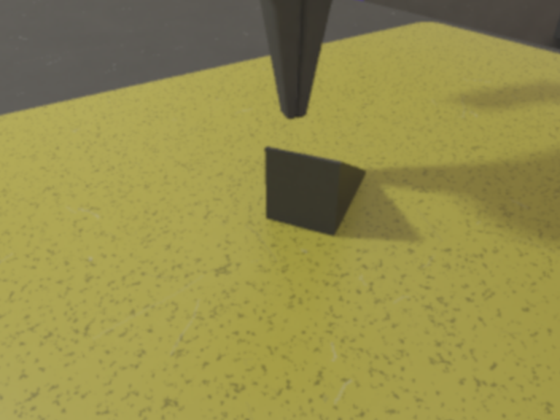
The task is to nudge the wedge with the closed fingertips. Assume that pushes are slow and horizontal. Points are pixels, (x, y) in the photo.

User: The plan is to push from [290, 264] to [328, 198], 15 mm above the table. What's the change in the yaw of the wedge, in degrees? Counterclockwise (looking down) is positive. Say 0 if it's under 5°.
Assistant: 18

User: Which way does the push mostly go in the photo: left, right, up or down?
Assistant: up
